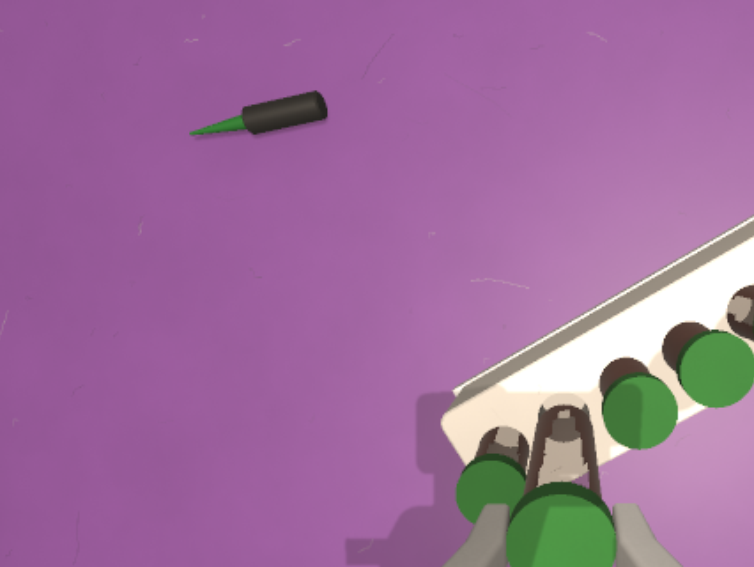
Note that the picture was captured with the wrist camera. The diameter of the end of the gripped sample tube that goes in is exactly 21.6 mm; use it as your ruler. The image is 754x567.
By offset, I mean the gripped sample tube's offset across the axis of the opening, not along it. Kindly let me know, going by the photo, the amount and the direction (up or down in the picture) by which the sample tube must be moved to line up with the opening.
Down, 3.8 mm
